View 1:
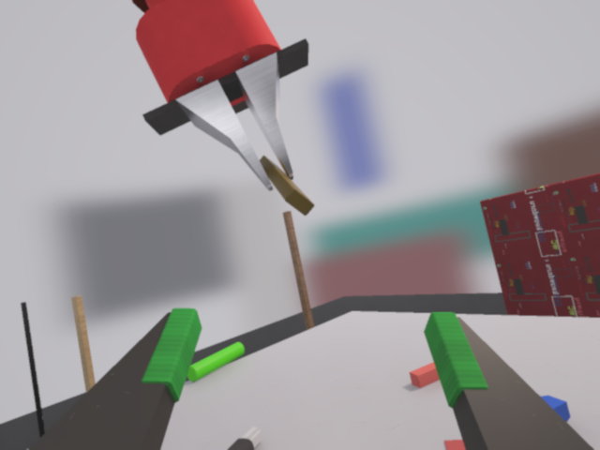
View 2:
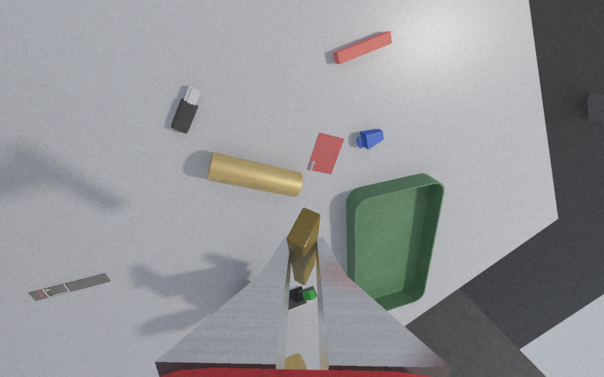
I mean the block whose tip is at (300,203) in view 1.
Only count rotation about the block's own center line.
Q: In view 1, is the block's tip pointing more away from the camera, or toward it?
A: Toward
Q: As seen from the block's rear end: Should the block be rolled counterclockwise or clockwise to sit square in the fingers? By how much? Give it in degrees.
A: 25 degrees counterclockwise
